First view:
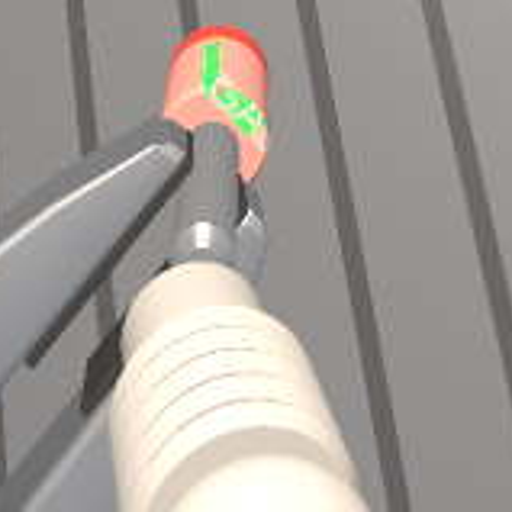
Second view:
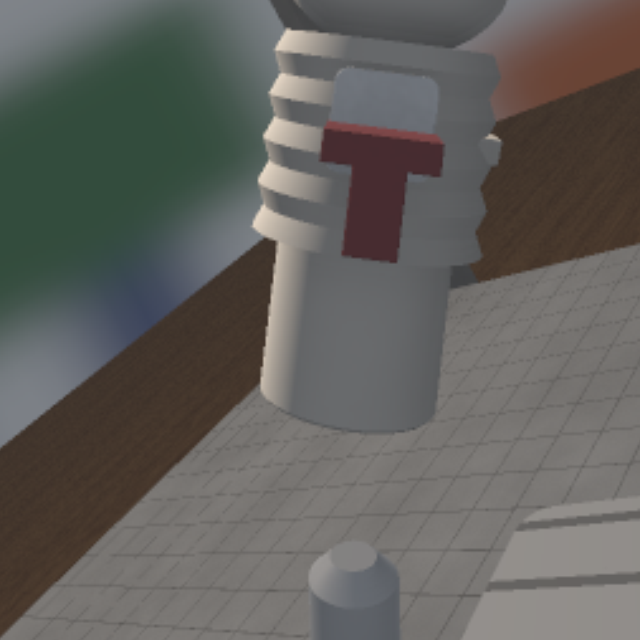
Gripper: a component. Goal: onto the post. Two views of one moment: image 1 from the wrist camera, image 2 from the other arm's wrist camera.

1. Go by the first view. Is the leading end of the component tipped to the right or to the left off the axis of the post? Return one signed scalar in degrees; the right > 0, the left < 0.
-11
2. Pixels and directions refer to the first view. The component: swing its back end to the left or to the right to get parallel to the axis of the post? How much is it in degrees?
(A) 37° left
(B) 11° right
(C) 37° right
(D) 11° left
D
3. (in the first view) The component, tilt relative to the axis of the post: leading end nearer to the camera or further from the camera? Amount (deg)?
1° further
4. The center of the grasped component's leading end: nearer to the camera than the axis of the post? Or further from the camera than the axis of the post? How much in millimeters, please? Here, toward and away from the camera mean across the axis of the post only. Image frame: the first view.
0.0 mm
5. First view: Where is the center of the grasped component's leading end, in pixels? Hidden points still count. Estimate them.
(193,334)
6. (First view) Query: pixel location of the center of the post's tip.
(202,266)
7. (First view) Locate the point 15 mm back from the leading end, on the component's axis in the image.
(220,434)
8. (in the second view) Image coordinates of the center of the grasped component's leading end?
(347,399)
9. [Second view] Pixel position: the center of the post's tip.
(353,555)
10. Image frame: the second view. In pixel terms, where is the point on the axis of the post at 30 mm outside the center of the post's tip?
(344,177)
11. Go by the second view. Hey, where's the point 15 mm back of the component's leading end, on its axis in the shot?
(370,203)
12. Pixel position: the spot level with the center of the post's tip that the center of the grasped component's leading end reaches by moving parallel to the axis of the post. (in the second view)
(350,557)
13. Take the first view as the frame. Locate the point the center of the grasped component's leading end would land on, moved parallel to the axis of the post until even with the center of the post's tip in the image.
(199,266)
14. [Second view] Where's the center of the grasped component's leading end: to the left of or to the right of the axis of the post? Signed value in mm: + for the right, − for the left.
-0.2
